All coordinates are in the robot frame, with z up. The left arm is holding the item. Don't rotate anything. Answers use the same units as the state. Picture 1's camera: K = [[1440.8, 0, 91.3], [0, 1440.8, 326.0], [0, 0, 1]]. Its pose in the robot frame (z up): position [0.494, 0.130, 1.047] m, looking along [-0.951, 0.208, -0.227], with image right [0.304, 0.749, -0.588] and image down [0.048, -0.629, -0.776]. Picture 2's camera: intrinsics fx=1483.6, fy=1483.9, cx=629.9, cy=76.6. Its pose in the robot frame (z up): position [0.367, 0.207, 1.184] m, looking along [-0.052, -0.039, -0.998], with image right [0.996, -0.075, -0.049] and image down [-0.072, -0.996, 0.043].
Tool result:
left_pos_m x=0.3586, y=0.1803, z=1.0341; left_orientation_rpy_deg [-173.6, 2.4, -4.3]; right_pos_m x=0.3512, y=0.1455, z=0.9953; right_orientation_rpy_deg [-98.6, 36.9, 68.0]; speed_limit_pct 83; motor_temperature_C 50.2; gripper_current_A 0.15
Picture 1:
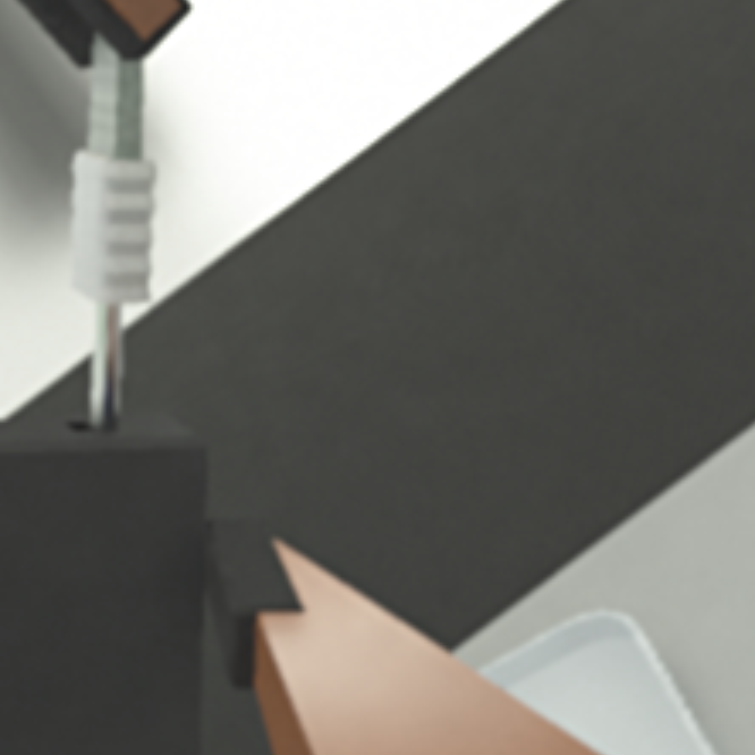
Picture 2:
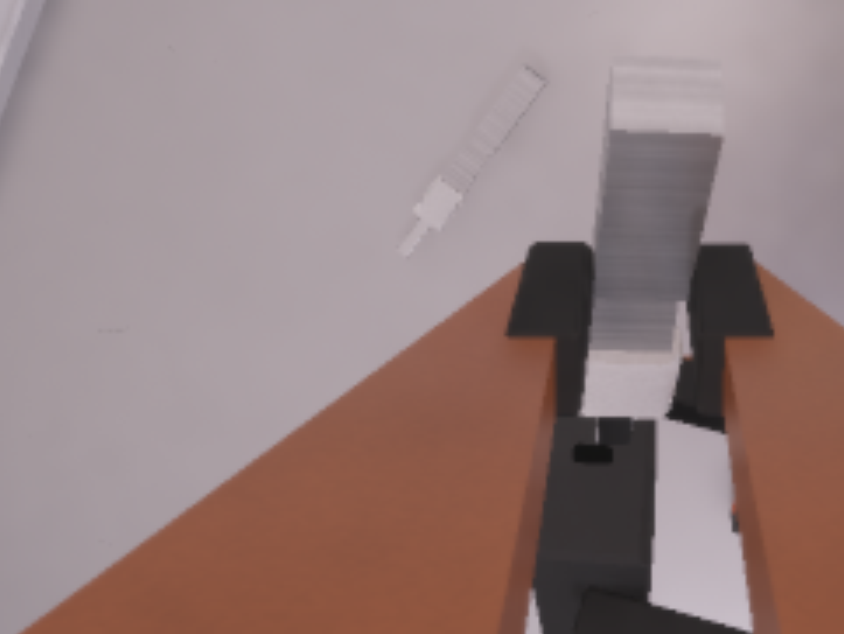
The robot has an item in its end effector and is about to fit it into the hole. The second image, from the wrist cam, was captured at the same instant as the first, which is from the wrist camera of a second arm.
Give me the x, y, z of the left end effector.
x=0.3586, y=0.1803, z=1.0341

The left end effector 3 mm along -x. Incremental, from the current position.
x=-0.0030, y=0.0000, z=0.0000

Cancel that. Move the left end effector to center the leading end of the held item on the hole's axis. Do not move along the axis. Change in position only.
x=-0.0025, y=-0.0014, z=0.0013
